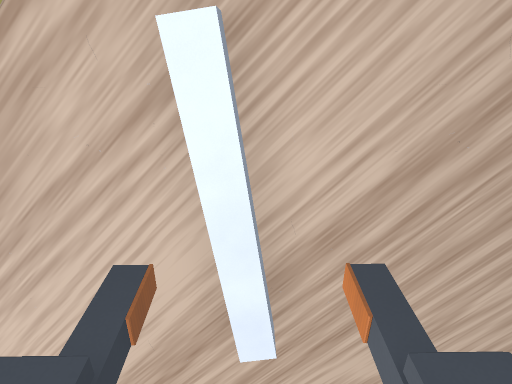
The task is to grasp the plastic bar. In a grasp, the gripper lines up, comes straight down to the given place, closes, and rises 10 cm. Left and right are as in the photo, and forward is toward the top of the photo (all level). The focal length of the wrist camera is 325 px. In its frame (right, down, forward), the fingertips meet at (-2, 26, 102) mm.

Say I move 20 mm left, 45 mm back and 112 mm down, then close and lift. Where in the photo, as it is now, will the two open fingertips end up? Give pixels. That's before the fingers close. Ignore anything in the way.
(177, 220) and (264, 220)

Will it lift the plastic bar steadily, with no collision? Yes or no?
Yes

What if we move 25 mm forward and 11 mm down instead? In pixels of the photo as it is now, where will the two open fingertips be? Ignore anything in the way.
(153, 188) and (343, 188)

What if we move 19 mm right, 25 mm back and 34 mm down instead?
(225, 268) and (358, 268)

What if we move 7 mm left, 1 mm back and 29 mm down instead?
(156, 229) and (306, 229)

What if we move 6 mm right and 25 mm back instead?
(183, 334) and (353, 332)

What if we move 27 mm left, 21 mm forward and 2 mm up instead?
(45, 222) and (257, 221)

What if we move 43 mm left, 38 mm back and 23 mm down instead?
(79, 313) and (219, 312)

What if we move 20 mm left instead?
(89, 276) and (279, 275)
